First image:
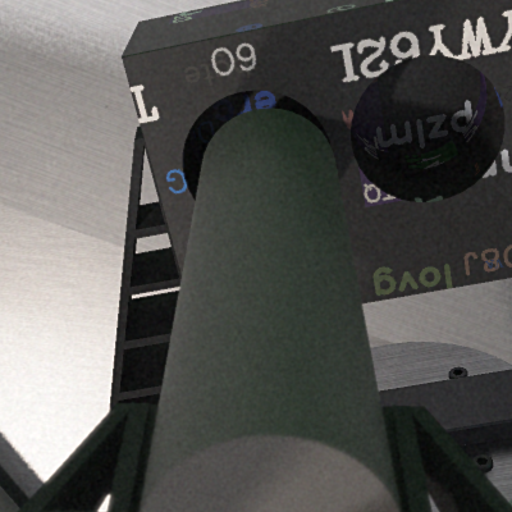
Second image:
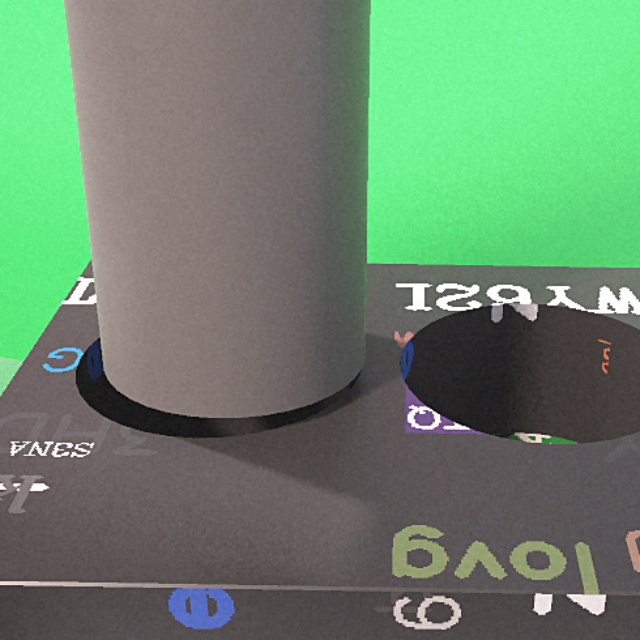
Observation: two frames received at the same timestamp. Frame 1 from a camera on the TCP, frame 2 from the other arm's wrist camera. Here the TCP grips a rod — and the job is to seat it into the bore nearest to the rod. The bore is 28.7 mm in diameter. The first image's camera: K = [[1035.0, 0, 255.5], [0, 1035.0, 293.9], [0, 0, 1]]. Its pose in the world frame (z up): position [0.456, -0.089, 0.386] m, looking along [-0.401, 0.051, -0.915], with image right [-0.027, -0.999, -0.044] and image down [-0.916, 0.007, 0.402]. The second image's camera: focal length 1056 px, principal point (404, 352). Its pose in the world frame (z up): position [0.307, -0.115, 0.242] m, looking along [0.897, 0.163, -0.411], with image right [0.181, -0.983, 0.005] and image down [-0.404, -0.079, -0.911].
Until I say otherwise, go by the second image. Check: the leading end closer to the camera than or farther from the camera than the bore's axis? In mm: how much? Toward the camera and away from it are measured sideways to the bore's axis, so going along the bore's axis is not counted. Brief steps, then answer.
The second image: leading end at (236, 353), bore at (221, 360)
The first image: leading end at (268, 174), bore at (257, 163)
Let g be the gap along the axis, d the offset away from the second image's camera, and s the offset to the right in the second image
s ≈ 1.5 mm
In the second image it looks 0.6 mm out along the axis: 0.88 g + 0.48 d = 0.6
In the first image it looks 1.8 mm out along the axis: 0.35 g - 0.85 d - 0.39 s = 1.8
Solving: g = 1.8 mm, d = -2.1 mm
Final answer: Closer, 2.1 mm

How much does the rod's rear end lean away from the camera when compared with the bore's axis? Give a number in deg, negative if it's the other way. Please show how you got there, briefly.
If it were straight, the rod would be seen about 61° from end-on
It's seen about 63° from end-on
Its rear end leans 63 - 61 = 2° farther from the camera, so its leading end points closer to the camera
Final answer: 2

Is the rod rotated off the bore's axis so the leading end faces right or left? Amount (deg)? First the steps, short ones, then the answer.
Leading end at (236, 353)
30 mm back along its center line: (222, 43)
If it were straight, that would be at (215, 45)
The difference has a component of 7.4 px right
At about 11.78 px/mm, that's 7.4 / 11.78 = 0.6 mm
Its rear end leans asin(0.6 / 30) = 1° that way, so its leading end points left
Final answer: Left, 1 degree

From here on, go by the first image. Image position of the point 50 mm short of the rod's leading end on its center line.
(269, 286)

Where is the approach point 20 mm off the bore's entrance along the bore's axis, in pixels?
(255, 205)

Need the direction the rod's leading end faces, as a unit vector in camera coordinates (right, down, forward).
[0.01, -0.43, 0.90]

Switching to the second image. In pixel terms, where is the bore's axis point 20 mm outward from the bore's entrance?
(207, 171)

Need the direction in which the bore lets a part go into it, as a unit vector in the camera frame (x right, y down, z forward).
[-0.02, 0.88, 0.48]

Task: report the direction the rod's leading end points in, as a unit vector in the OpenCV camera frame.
[-0.03, 0.89, 0.45]

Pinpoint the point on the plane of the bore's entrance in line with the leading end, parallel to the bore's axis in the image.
(237, 369)

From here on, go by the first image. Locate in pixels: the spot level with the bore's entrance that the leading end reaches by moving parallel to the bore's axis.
(268, 170)
